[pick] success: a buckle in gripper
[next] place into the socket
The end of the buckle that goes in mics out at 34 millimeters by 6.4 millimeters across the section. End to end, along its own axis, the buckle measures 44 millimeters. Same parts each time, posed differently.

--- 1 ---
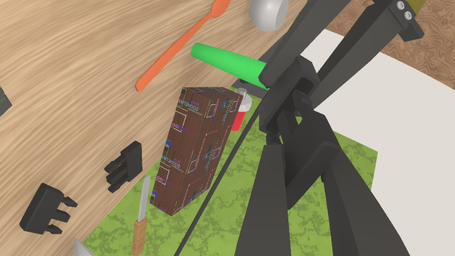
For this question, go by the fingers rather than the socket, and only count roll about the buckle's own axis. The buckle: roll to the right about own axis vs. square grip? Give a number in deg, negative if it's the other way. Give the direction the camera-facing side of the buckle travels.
27

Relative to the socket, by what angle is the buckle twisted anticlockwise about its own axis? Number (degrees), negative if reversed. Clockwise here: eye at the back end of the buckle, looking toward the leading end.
4

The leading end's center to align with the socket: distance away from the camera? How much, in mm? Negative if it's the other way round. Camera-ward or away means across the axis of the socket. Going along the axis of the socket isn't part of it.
-2.5

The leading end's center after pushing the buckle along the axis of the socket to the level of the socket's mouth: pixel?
(284, 112)

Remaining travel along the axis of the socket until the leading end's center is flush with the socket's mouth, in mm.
3.6 mm

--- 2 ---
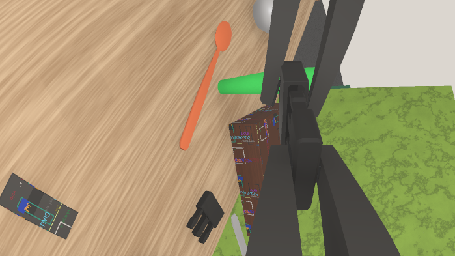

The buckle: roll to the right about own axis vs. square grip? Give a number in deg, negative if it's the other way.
0

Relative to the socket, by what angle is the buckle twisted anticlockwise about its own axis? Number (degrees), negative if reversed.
0

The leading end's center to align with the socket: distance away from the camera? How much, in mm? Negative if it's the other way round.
0.0

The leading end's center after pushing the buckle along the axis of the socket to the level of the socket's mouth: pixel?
(294, 117)

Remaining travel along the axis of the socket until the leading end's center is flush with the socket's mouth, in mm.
0.4 mm

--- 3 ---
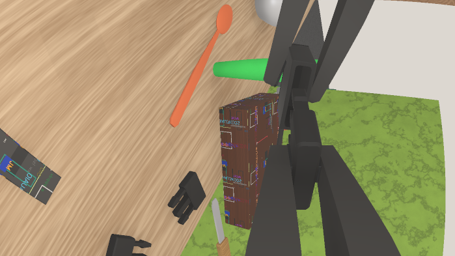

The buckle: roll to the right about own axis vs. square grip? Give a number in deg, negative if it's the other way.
0

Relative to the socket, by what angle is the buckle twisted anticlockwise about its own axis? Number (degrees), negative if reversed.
7

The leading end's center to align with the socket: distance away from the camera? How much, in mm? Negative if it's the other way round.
-6.1

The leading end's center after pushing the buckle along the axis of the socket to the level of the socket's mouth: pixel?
(295, 109)

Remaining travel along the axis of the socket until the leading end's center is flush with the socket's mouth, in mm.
5.6 mm
